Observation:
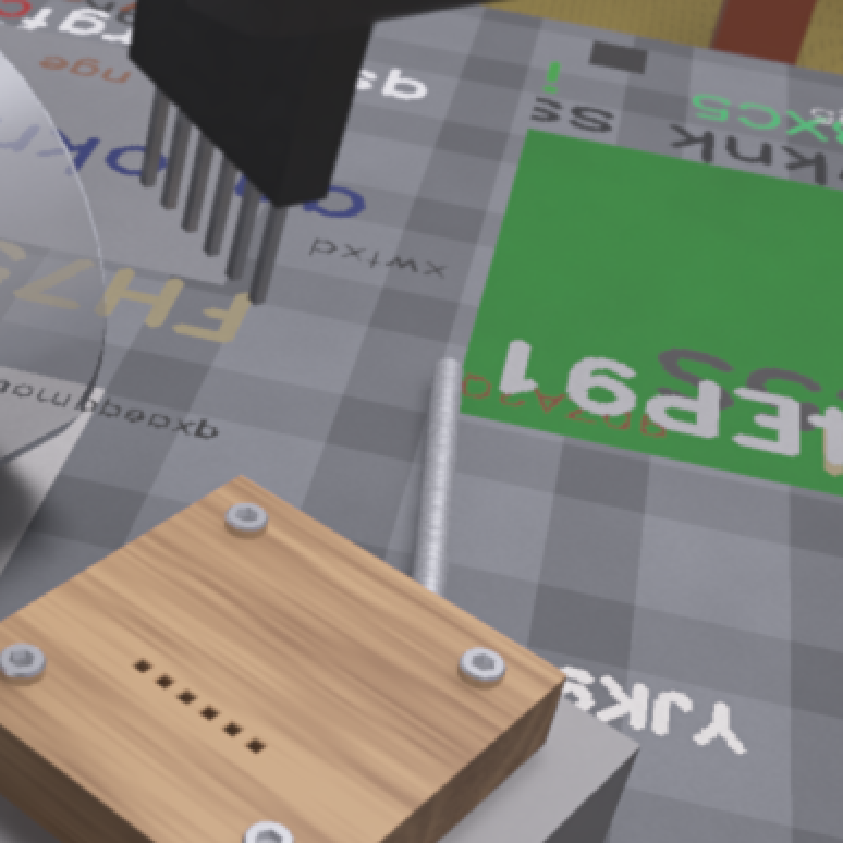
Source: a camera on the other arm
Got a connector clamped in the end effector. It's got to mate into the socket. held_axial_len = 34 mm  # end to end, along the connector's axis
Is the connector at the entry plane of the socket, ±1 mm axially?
no
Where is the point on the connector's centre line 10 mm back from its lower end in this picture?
(231, 91)
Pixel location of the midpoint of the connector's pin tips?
(199, 240)
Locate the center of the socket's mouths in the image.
(197, 704)
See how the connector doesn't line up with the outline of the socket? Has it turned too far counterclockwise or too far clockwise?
clockwise
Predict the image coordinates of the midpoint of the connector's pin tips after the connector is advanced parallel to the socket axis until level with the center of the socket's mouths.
(161, 731)
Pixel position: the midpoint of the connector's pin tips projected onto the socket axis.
(246, 218)
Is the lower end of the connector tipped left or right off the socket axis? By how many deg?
left, 6°
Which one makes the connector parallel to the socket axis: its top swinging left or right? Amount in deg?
left, 6°
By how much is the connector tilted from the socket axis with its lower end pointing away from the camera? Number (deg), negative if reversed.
4
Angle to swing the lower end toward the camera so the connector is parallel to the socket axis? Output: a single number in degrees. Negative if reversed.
4
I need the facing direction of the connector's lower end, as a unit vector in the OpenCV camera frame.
[-0.20, 0.65, 0.73]
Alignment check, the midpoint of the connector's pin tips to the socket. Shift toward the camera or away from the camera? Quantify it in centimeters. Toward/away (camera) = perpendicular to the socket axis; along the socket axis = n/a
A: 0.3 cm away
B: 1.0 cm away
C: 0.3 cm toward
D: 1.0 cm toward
A
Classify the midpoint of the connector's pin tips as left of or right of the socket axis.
left
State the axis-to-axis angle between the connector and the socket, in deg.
8°
